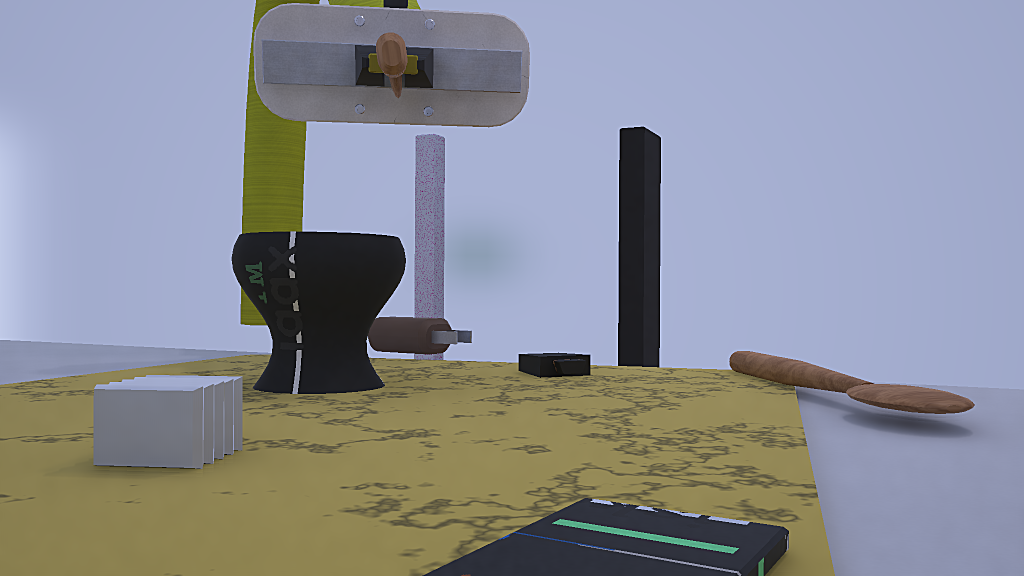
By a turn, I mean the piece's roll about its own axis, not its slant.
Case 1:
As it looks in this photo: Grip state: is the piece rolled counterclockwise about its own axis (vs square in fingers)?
Yes
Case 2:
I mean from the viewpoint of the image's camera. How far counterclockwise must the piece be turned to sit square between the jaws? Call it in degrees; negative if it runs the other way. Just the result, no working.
-8
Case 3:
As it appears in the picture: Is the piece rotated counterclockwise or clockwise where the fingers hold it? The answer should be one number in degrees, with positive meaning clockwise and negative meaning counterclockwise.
-8
